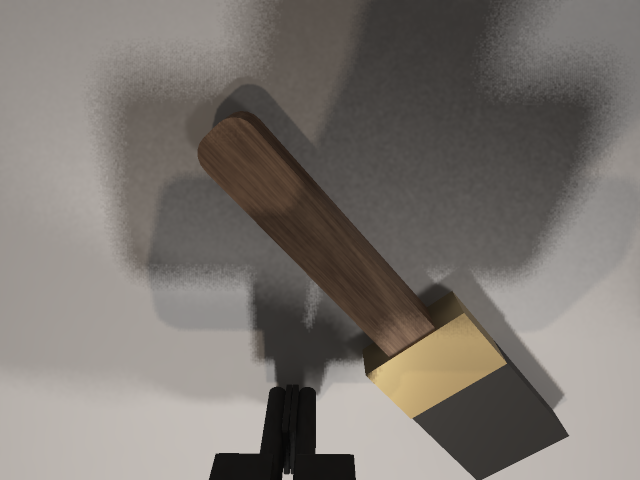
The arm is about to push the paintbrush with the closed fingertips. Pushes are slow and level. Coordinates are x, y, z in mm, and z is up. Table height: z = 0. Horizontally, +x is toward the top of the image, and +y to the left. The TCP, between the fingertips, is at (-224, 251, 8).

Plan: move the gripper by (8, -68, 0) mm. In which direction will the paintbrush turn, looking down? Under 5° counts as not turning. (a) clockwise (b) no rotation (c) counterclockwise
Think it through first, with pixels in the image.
The push goes from (293, 404) to (485, 389).
In the image, it goes mostly right.
The center of mass is at (414, 337).
The push's line passes below the center of mass.
Pushing right, below the center of mass, turns it counterclockwise.
Answer: c
